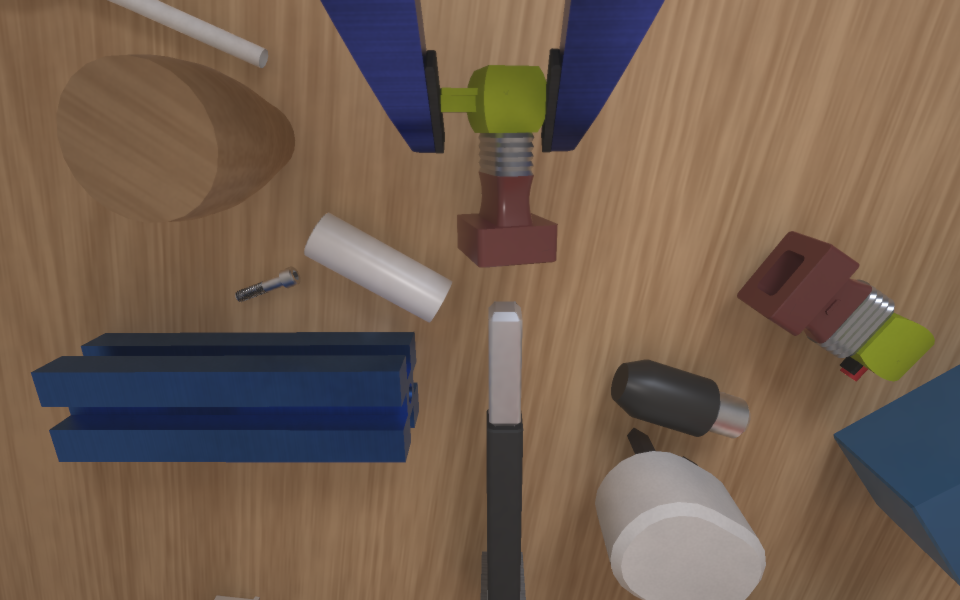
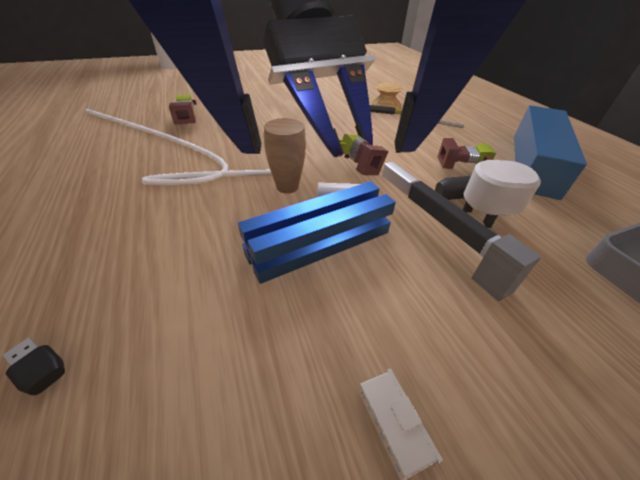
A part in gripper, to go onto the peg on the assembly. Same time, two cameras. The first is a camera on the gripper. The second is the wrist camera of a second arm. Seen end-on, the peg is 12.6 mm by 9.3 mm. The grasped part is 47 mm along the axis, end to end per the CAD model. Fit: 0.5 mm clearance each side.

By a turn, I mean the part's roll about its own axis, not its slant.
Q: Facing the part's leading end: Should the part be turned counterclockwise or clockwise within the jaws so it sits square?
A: Counterclockwise
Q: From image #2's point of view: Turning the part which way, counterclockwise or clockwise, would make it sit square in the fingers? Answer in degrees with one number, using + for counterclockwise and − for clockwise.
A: +17
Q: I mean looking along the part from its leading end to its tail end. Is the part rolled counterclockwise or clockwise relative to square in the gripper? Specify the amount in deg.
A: Clockwise, 17°
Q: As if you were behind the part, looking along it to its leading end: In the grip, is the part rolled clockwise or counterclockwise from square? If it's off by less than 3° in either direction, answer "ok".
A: Counterclockwise
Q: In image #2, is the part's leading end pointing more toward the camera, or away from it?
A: Toward
